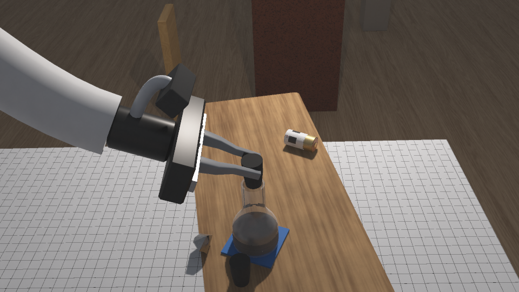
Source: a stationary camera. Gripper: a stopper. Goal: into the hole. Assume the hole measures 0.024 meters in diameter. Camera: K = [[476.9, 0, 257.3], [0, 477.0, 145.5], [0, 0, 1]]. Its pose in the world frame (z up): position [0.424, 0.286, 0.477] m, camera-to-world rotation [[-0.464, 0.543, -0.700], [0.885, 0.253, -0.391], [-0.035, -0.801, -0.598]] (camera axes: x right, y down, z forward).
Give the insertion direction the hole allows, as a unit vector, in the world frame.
[0.00, 0.00, -1.00]
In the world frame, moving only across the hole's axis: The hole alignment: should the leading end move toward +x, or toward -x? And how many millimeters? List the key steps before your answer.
Move to the right ≈ -1.1 mm, along [-0.50, 0.86, 0.00]
Move away from the viewer ≈ 4.5 mm, along [-0.86, -0.50, 0.00]
x: -1.1 × -0.5 + 4.5 × -0.86 = -3.3 mm
So: -x, 3.3 mm
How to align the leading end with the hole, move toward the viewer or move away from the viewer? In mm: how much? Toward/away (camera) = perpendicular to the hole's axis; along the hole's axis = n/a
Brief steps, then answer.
Leading end at [253, 183], hole at [252, 183]
Gap along the axis ≈ 4.6 mm
Pushed straight in, it lands at [253, 186]
Its miss has a component of 2.5 px toward the viewer
Scale that way ≈ 0.56 px/mm
Offset = 2.5 / 0.56 = 4.5 mm
So: Away, 4.5 mm
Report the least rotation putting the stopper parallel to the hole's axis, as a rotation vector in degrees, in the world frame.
[0, -3, 0]
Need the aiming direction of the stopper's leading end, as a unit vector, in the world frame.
[-0.04, 0.00, -1.00]
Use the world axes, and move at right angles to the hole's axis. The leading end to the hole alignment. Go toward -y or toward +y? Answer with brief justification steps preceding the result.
Move to the right ≈ -1.1 mm, along [-0.50, 0.86, 0.00]
Move away from the viewer ≈ 4.5 mm, along [-0.86, -0.50, 0.00]
y: -1.1 × 0.86 + 4.5 × -0.5 = -3.2 mm
So: -y
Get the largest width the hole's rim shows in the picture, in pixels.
20 px
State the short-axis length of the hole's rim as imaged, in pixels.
13 px
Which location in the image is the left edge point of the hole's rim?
[242, 184]
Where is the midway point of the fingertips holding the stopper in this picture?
[259, 166]
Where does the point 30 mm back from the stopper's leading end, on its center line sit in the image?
[252, 164]
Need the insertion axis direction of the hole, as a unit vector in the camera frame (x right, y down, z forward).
[0.03, 0.80, 0.60]
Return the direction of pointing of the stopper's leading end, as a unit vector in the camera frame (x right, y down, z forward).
[0.06, 0.78, 0.63]
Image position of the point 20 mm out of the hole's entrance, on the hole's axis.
[252, 170]
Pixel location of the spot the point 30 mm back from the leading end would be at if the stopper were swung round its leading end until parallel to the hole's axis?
[252, 163]
